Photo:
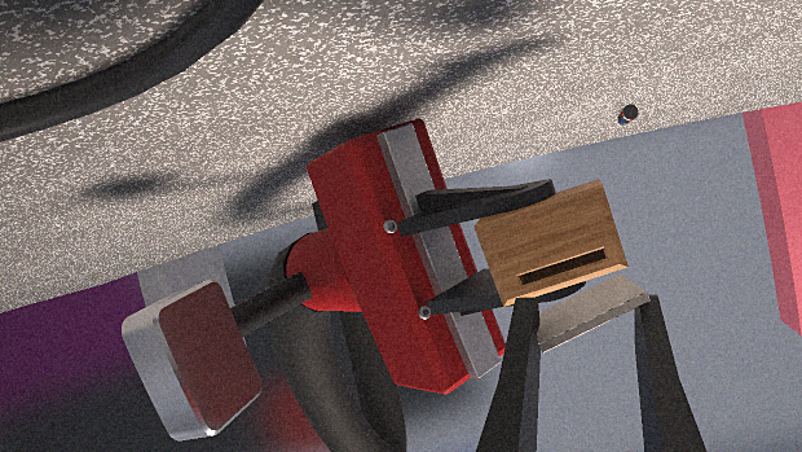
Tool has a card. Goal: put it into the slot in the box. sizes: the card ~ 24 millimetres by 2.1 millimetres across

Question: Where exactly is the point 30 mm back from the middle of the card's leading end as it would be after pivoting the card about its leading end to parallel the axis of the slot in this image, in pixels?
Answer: (584, 343)

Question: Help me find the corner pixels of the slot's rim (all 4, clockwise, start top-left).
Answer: (518, 276), (603, 248), (606, 258), (522, 285)

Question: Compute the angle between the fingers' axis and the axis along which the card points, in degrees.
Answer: 30°

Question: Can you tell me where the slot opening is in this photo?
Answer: (562, 267)

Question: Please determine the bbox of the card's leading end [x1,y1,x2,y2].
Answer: [534, 273, 622, 322]

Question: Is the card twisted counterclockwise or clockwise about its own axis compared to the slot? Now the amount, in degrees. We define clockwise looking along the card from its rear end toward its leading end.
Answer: Counterclockwise, 7°

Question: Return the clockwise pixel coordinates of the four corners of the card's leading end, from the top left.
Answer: (534, 314), (619, 273), (622, 281), (538, 322)

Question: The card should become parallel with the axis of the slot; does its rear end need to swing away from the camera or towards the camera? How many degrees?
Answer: Away, 9°

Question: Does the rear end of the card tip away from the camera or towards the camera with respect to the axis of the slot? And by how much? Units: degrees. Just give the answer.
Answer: Towards, 9°

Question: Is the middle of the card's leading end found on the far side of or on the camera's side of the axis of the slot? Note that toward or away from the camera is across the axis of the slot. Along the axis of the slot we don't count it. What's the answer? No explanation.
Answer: Far side

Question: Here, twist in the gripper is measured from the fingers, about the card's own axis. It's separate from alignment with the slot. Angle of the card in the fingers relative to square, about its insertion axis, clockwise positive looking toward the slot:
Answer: -24°

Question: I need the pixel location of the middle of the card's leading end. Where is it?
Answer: (578, 298)

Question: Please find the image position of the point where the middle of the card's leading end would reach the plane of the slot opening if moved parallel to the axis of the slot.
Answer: (576, 279)

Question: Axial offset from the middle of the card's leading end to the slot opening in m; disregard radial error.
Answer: 0.0168 m

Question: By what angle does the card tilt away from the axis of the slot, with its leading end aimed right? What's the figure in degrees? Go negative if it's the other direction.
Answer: -4

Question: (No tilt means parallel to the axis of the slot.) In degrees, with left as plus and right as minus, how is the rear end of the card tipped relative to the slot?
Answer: -4°
